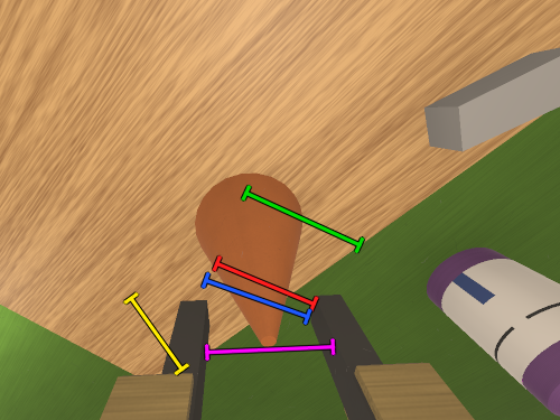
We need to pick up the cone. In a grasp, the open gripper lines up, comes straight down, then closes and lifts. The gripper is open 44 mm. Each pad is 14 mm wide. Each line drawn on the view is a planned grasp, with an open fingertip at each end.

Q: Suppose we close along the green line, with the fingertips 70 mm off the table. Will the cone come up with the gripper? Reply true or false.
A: false
